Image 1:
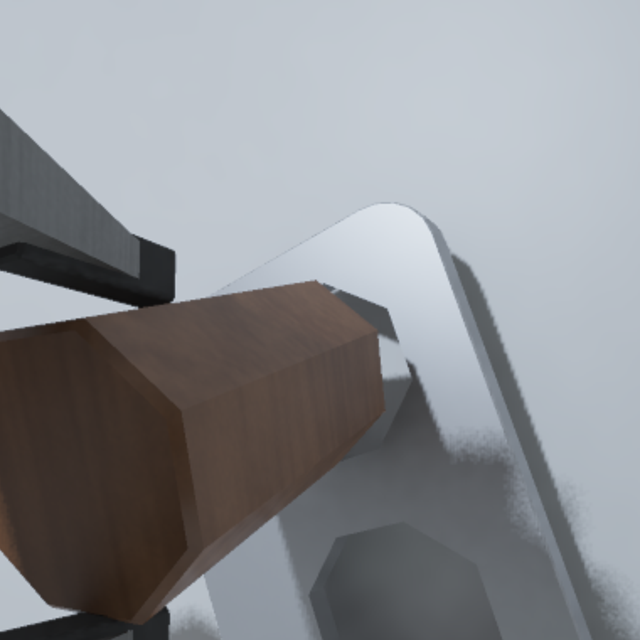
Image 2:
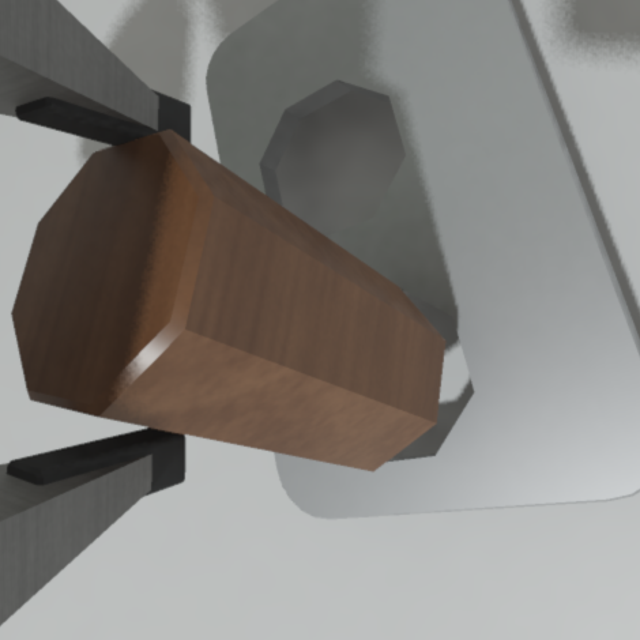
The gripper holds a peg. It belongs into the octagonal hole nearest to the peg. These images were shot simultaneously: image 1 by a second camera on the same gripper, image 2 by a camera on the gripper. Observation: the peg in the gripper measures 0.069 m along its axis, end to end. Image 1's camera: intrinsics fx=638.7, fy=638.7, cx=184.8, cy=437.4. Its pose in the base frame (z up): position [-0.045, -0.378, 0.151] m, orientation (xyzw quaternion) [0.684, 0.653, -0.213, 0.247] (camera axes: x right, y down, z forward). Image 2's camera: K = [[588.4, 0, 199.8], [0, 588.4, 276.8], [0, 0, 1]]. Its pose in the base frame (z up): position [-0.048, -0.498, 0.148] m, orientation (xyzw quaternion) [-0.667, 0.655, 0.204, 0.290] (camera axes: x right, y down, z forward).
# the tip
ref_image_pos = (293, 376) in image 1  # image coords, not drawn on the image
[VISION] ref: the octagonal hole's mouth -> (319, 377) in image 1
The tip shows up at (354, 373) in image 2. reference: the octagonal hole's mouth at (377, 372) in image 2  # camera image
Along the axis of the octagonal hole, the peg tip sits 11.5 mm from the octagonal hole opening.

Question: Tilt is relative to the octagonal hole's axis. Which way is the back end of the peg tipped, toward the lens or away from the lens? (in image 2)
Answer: Away from the lens
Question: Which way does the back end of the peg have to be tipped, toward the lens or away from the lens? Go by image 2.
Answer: Toward the lens
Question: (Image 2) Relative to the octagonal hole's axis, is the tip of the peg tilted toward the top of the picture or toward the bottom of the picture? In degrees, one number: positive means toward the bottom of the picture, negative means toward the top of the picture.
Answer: 11.9
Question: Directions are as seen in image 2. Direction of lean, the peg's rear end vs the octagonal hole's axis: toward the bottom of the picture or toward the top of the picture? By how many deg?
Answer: 11.9° up
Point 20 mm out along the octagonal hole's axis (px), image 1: (273, 375)
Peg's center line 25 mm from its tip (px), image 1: (235, 402)
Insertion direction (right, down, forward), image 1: [0.61, -0.06, 0.79]
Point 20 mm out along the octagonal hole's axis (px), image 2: (334, 373)
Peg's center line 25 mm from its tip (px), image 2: (285, 344)
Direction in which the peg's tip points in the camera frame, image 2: [0.67, 0.32, 0.67]
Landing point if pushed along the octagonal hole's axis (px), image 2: (378, 373)
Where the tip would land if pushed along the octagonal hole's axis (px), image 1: (318, 377)
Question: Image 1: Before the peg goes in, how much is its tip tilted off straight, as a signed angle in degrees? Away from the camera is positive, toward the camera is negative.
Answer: +4.6°
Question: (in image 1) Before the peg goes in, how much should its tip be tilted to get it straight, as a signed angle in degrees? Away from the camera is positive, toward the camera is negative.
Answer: -4.6°
